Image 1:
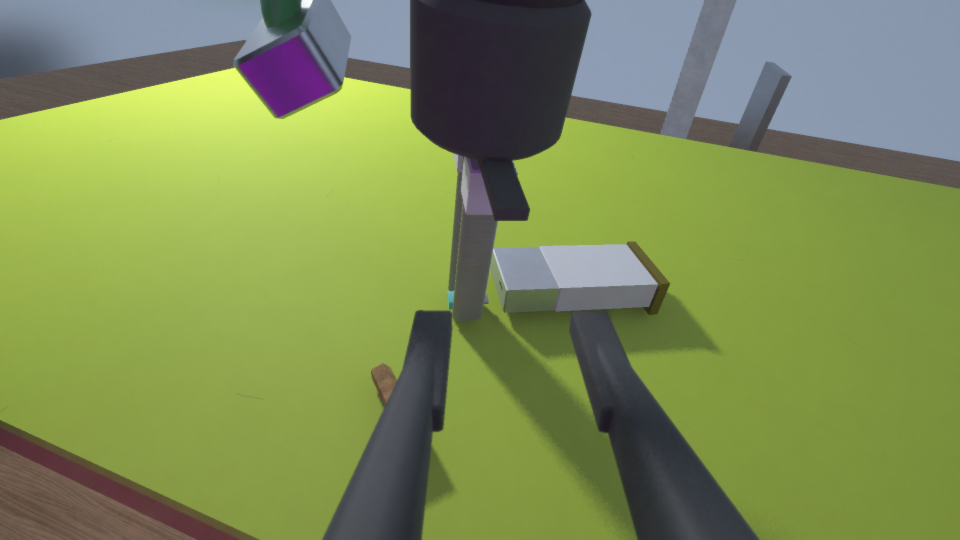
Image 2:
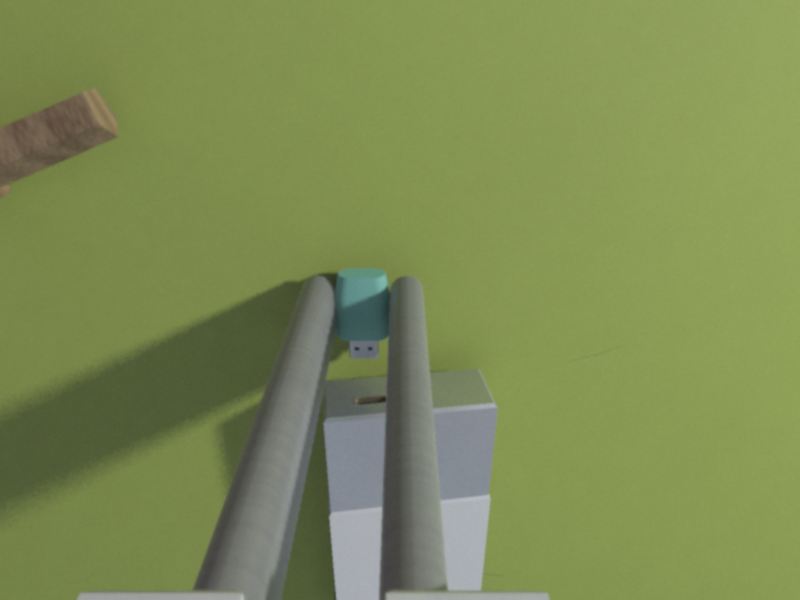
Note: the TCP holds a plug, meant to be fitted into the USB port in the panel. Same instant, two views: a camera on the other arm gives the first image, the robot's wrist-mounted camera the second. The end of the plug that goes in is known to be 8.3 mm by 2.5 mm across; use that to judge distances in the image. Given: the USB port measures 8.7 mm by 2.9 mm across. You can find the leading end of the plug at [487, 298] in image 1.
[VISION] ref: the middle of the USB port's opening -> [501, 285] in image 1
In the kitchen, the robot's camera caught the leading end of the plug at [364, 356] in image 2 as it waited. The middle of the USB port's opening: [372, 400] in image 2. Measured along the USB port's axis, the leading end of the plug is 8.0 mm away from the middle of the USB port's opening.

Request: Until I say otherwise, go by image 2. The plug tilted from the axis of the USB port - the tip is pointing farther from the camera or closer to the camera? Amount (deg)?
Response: closer, 1°

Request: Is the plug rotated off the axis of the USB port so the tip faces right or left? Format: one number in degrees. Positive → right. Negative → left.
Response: 0

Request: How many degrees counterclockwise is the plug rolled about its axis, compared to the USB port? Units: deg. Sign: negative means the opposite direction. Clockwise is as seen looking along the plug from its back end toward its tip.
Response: -8

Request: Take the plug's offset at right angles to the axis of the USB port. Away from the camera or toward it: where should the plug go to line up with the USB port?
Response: Toward it

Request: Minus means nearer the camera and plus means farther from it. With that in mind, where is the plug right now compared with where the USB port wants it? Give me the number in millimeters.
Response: +9 mm

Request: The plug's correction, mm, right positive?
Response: 2 mm
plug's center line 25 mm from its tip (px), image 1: [448, 300]
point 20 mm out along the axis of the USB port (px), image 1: [469, 286]
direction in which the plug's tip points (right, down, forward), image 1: [0.99, -0.04, 0.17]
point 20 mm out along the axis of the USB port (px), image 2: [370, 336]
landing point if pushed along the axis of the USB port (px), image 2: [364, 380]
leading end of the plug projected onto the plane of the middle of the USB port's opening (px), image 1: [499, 298]

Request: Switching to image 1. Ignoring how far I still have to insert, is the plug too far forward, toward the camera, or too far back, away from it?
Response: It's too far back.

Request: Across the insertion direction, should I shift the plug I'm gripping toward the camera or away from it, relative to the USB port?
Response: I should shift it toward the camera.
